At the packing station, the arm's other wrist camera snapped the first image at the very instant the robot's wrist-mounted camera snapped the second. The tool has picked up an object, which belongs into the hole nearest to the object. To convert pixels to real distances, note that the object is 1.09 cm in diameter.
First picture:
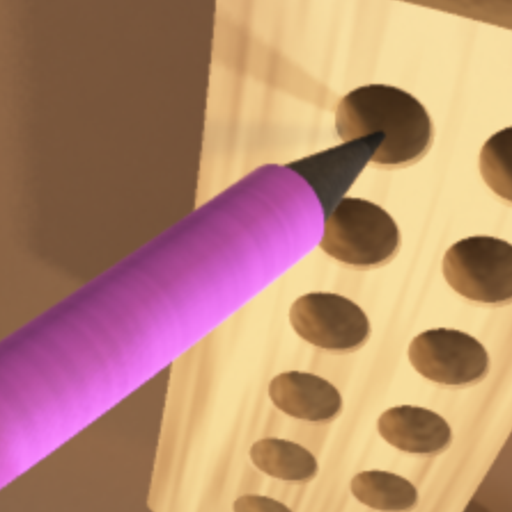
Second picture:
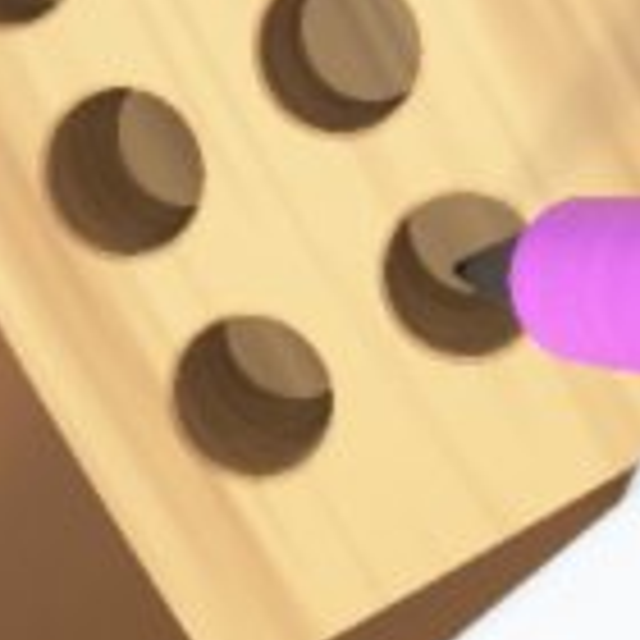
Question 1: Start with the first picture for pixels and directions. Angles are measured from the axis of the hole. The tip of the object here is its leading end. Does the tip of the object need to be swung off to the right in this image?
No.
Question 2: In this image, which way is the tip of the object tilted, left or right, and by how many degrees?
Right, 25 degrees
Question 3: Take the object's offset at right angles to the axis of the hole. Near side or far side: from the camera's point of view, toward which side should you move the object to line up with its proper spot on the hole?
Near side
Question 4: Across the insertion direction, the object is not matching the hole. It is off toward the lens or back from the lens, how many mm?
Back from the lens, 0.8 mm.
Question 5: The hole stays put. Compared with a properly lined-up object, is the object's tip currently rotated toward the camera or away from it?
The tip is rotated 8° away from the camera.
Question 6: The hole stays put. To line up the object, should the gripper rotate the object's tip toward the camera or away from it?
Rotate the tip 8° toward the camera.
